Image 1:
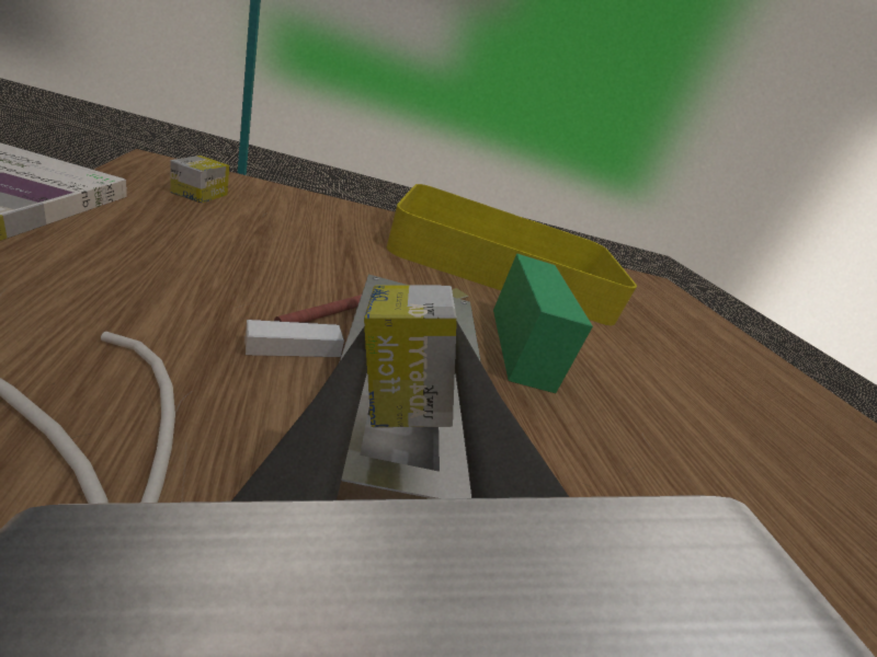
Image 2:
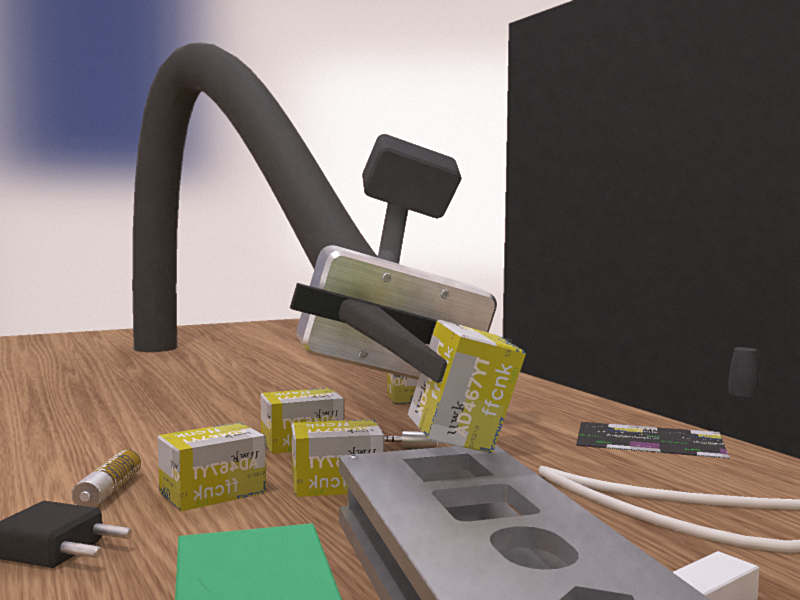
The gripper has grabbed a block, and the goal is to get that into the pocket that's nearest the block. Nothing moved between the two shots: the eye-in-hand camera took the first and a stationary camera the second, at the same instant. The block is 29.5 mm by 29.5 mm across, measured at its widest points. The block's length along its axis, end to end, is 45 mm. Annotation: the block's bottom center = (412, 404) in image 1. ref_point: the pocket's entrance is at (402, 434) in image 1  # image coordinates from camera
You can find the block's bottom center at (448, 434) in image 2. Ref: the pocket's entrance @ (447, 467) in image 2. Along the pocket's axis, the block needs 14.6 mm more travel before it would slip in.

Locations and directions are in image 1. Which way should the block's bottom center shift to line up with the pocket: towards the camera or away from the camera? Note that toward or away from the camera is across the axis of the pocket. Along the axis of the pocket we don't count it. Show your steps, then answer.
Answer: Image 1: bottom at (412, 404), pocket at (402, 434)
Image 2: bottom at (448, 434), pocket at (447, 467)
Let g be the gap along the axis, d the offset away from image 1's camera, and s the offset to the right in image 1
s ≈ -0.1 mm
In image 1 it looks 11.9 mm out along the axis: 0.74 g + 0.68 d = 11.9
In image 2 it looks 13.3 mm out along the axis: 0.95 g - 0.31 d - 0.05 s = 13.3
Solving: g = 14.5 mm, d = 1.7 mm
So: Towards

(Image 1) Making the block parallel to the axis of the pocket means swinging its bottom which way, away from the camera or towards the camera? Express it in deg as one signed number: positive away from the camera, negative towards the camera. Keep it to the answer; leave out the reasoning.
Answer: 2

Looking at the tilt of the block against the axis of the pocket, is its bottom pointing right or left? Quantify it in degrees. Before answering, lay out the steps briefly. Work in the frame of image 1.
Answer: Bottom at (412, 404)
30 mm back along its center line: (412, 336)
If it were straight, that would be at (435, 342)
The difference has a component of 23.8 px left
At about 2.77 px/mm, that's 23.8 / 2.77 = 8.6 mm
Its rear end leans asin(8.6 / 30) = 17° that way, so its bottom points right
So: Right, 17°

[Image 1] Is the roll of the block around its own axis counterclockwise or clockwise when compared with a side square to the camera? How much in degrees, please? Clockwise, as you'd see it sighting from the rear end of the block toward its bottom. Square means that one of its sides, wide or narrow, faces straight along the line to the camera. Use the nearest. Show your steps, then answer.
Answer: Across its bottom, its midline runs from (377, 404) to (448, 404)
Square to the camera, that would run from (377, 405) to (448, 403)
So it's rolled about 2° clockwise
So: Clockwise, 2°

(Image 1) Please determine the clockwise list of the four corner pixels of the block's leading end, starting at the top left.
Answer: (380, 385), (446, 385), (450, 426), (373, 427)

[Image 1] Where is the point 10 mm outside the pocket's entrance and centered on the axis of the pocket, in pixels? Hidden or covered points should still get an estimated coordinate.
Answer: (409, 416)

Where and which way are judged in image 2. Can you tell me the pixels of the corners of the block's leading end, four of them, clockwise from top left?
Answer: (409, 417), (466, 429), (490, 453), (428, 440)

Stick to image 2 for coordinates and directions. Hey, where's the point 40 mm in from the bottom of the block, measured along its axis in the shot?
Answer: (477, 345)

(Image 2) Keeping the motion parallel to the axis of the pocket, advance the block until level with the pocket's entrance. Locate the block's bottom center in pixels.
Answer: (448, 468)

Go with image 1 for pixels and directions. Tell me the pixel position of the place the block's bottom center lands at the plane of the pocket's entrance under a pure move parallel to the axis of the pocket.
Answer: (403, 431)

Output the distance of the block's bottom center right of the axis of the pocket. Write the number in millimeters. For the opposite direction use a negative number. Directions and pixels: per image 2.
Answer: 0.4

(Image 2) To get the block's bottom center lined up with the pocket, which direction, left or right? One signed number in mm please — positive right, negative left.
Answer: -0.4
